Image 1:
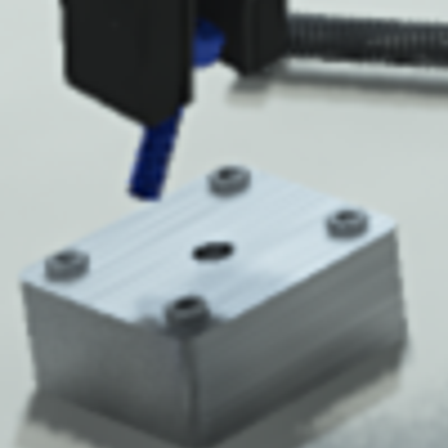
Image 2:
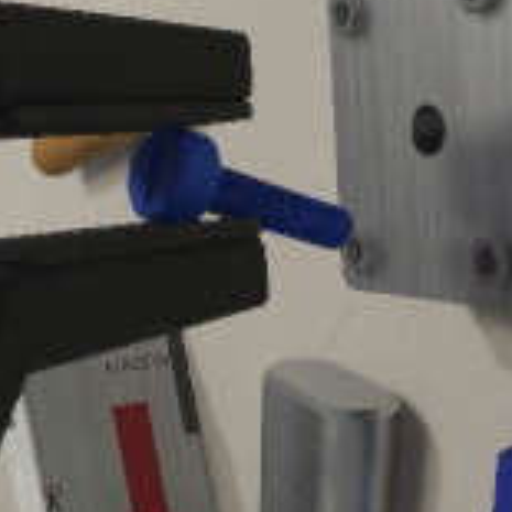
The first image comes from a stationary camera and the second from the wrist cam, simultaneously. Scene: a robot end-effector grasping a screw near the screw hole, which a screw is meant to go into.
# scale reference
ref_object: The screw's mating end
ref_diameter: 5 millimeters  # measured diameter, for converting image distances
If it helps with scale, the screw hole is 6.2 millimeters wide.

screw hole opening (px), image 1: [213, 251]
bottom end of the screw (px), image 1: [143, 195]
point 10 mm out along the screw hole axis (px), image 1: [205, 189]
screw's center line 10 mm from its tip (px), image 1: [161, 129]
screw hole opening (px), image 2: [427, 130]
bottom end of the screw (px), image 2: [337, 229]
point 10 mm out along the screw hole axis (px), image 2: [359, 133]
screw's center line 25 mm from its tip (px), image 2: [158, 171]
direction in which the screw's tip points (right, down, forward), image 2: [0.69, 0.25, 0.68]
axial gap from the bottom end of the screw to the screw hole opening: 14 mm
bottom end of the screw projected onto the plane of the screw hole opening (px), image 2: [430, 218]
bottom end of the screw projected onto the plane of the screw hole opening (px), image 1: [155, 281]
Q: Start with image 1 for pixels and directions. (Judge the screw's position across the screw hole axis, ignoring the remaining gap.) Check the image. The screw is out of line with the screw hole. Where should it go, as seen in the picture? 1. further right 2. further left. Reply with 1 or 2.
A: 1
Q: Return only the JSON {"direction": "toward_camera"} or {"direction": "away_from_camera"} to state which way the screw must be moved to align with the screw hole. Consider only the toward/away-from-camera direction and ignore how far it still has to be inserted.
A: {"direction": "away_from_camera"}
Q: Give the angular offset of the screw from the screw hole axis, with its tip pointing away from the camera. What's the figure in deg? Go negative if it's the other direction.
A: -3.9
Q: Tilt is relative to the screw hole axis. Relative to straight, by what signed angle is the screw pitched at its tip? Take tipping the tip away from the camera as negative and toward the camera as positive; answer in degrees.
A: +3.9°
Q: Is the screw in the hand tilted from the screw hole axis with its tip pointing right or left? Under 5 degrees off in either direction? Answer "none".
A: left
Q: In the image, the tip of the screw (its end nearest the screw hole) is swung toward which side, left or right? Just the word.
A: left
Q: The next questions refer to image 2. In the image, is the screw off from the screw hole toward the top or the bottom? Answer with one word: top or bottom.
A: bottom
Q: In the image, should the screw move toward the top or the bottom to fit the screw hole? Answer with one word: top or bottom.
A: top
